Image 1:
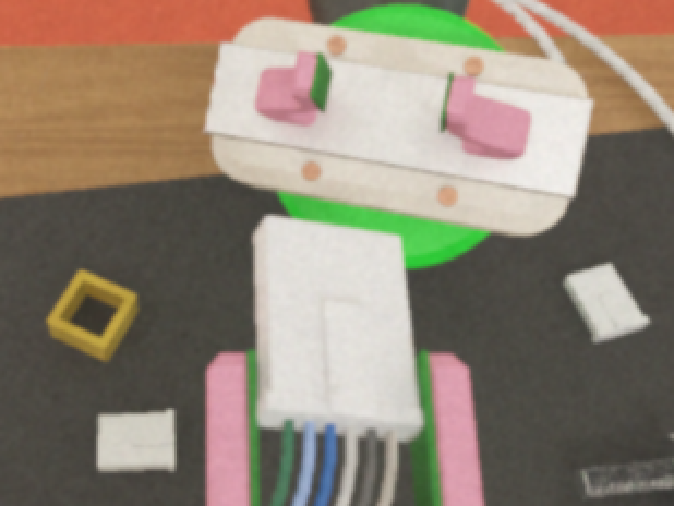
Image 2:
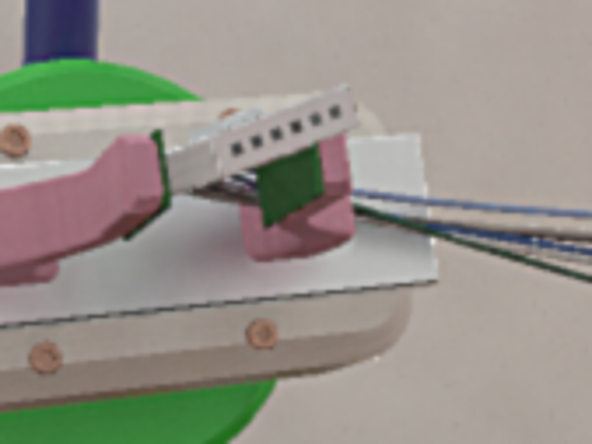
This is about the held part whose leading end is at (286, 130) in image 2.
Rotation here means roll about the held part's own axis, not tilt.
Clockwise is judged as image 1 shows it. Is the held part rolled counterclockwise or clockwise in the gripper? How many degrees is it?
15 deg clockwise

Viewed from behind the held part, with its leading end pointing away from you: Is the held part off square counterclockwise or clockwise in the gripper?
clockwise

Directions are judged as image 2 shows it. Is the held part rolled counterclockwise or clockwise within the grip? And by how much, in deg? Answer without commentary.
15 deg counterclockwise
